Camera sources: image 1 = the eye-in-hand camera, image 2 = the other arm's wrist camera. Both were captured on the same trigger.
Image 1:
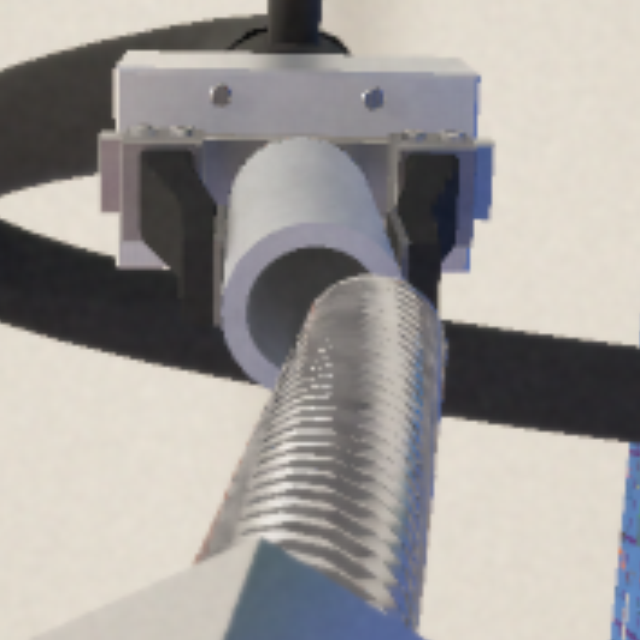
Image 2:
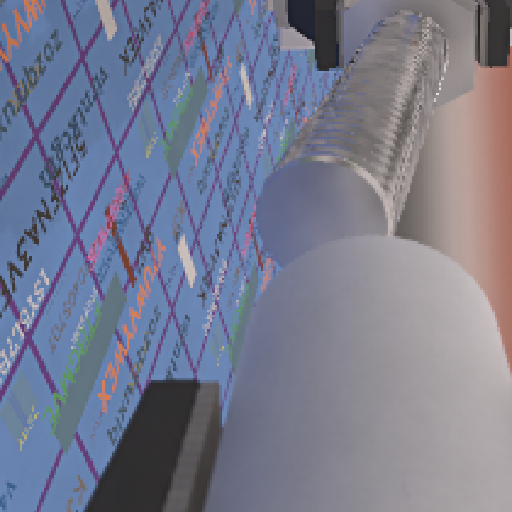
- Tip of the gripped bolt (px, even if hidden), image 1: [373, 342]
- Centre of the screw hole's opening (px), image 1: [315, 312]
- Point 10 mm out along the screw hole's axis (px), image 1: [317, 333]
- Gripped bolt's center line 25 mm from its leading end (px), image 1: [356, 404]
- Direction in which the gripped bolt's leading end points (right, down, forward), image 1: [0.15, -0.23, 0.96]
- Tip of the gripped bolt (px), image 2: [322, 222]
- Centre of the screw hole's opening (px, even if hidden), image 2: [372, 354]
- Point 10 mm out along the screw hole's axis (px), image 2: [372, 311]
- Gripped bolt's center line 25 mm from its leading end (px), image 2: [353, 160]
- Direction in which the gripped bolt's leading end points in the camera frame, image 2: [-0.13, 0.27, -0.95]
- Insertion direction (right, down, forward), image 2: [0.03, 0.25, -0.97]
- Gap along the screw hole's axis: 27.2 mm
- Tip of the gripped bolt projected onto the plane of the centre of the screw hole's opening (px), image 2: [312, 320]
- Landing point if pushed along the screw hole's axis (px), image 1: [359, 286]

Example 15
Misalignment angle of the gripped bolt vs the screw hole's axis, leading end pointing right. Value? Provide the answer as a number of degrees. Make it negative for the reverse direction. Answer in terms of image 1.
+8.8

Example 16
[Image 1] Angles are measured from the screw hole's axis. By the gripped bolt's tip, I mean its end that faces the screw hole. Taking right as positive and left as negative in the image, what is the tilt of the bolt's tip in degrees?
8.8°

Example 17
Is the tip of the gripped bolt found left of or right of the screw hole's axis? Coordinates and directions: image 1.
Right

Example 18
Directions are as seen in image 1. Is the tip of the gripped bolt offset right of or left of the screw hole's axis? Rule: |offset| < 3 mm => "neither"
Right

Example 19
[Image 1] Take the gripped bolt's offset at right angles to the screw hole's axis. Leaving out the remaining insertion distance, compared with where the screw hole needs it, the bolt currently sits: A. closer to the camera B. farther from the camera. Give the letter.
A

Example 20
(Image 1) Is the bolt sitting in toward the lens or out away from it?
in

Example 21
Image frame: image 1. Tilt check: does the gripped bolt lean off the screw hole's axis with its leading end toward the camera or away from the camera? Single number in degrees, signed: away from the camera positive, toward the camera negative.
+2.7

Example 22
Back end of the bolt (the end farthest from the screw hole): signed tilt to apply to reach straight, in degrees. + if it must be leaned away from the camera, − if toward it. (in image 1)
2.7°

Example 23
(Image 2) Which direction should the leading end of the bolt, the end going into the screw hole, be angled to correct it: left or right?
right

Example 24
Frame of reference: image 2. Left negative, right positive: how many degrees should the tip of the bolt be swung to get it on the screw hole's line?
9.1°
